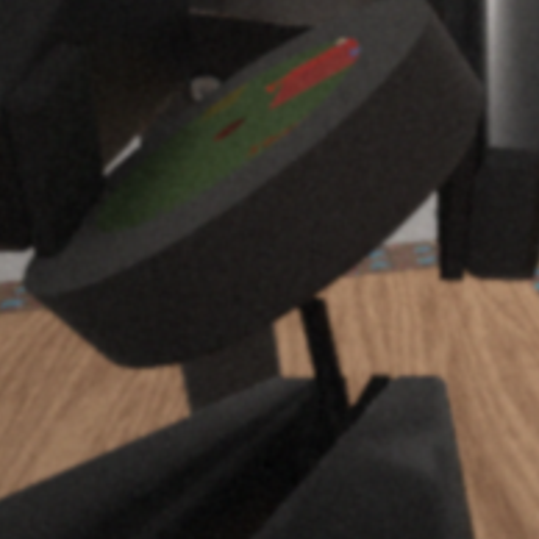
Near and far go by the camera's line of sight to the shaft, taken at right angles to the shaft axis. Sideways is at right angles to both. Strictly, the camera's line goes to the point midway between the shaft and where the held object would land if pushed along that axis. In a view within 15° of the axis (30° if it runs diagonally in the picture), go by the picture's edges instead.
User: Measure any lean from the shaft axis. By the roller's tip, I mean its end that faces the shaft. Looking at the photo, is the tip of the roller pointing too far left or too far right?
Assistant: It's pointing too far right.
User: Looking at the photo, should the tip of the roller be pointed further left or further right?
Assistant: It should be pointed further left.
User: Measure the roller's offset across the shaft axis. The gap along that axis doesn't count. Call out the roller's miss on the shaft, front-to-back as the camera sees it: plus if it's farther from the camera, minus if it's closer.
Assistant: -4.4 mm
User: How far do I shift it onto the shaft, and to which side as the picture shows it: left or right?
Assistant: 0.8 mm to the left
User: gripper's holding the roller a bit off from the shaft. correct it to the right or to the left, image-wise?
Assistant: to the left
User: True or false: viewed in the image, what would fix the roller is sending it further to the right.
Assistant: False
